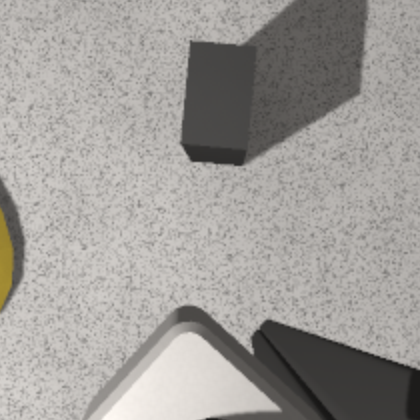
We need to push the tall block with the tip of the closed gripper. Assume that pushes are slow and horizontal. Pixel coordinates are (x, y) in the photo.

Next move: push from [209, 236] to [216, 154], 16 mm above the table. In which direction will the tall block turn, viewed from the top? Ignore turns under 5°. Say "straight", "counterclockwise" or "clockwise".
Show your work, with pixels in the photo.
In the photo, it goes mostly up.
The center of mass is at [219, 111]. Projected to the push's height, it's at [220, 120].
The push's line passes through the center of mass.
Pushing up, through the center of mass, slides it with almost no turn.
Answer: straight
